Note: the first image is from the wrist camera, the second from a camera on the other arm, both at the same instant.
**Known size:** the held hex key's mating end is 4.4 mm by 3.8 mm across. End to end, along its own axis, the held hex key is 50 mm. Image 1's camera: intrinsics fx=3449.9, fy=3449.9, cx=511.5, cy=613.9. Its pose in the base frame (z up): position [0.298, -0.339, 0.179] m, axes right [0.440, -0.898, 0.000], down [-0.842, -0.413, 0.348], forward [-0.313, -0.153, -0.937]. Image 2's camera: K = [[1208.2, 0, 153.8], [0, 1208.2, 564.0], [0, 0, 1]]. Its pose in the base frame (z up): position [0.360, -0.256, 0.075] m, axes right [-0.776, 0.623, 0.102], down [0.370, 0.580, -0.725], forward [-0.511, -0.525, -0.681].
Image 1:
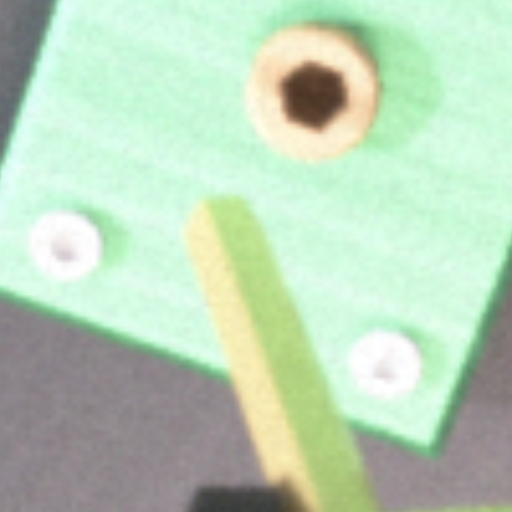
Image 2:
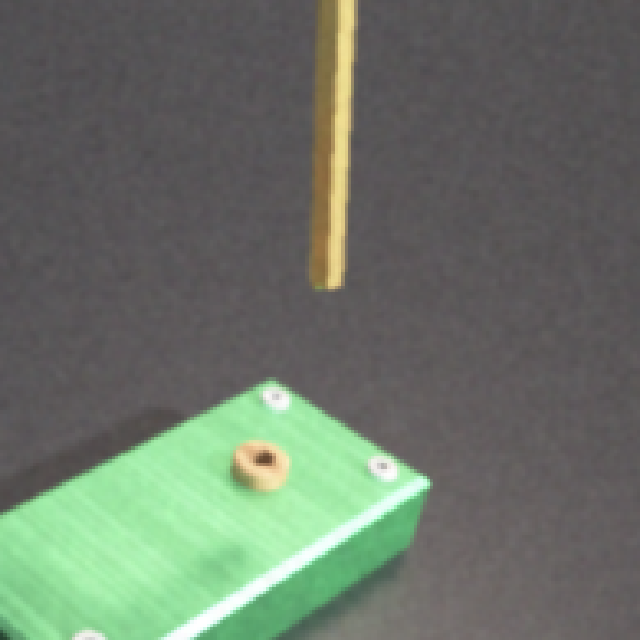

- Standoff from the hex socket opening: 29.0 mm
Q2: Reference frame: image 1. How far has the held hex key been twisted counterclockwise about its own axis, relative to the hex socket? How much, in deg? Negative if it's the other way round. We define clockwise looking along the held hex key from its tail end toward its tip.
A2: +21
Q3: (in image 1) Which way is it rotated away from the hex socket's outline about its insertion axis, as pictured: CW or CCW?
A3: CCW
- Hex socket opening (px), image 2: [261, 457]
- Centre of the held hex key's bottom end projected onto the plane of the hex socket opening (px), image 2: [285, 460]
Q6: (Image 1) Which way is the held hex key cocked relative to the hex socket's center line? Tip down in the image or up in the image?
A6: Up
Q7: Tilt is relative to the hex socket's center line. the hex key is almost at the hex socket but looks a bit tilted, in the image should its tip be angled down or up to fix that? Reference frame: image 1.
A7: its tip should be angled down.
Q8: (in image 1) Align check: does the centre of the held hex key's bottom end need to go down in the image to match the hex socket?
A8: No
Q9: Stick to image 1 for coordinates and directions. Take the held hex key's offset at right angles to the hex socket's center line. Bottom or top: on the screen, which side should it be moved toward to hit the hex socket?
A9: top
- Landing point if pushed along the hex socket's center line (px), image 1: [260, 114]
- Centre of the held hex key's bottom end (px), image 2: [324, 283]
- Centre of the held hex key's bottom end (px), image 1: [223, 229]
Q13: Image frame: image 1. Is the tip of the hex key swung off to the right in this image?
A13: No.
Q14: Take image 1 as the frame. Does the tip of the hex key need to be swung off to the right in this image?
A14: Yes.
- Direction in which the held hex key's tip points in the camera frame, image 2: [0.05, 0.81, 0.58]
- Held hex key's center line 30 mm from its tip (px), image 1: [297, 421]
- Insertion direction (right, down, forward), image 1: [0.00, -0.35, 0.94]
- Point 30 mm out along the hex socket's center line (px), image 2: [299, 272]
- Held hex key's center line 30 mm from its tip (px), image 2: [334, 34]
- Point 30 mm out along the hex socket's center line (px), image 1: [284, 213]
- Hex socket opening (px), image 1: [314, 96]
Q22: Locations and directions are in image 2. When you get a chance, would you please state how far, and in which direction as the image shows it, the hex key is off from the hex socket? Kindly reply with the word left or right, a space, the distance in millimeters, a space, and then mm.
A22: right 3.5 mm
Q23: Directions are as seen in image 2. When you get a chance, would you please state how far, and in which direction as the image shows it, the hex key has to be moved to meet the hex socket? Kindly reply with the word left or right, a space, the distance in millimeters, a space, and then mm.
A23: left 3.5 mm
